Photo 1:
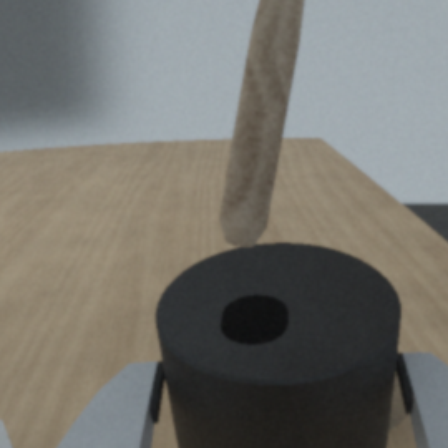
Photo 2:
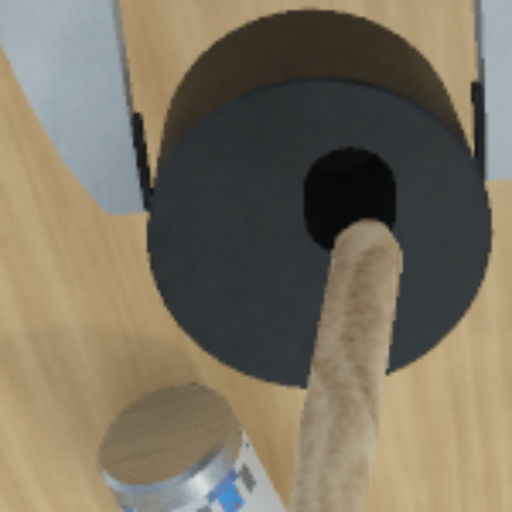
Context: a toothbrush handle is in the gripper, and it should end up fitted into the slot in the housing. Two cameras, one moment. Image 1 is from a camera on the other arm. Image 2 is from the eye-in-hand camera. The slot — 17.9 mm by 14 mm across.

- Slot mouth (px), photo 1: (254, 318)
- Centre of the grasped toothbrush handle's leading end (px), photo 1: (240, 242)
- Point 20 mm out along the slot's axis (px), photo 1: (249, 233)
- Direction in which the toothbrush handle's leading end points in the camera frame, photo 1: [-0.17, 0.94, 0.28]
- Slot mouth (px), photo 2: (349, 202)
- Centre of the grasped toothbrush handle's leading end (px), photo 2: (370, 240)
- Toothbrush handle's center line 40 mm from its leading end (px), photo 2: (331, 471)
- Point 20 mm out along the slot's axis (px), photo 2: (359, 259)
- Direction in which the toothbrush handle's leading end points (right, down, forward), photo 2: [0.16, -0.81, 0.56]
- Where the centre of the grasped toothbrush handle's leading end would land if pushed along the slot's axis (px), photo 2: (360, 186)
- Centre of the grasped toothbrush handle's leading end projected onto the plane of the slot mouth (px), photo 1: (245, 325)
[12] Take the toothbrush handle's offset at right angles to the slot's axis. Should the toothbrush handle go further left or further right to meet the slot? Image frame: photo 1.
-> right
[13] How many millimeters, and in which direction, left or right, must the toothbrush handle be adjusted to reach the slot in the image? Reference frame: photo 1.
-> 2.0 mm, right
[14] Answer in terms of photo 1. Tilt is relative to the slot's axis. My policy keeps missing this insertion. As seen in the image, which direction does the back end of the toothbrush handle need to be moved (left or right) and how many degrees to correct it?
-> Left, 13 degrees
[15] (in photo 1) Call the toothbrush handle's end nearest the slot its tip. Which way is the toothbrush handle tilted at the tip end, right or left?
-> Left
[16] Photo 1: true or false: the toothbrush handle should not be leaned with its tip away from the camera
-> false
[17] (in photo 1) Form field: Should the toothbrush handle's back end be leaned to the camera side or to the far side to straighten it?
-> The back end should be leaned 18° to the camera side.
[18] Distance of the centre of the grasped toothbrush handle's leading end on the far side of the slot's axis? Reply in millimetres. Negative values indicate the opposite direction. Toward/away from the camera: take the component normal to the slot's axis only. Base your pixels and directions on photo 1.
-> -2.4
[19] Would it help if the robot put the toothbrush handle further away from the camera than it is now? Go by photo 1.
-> Yes
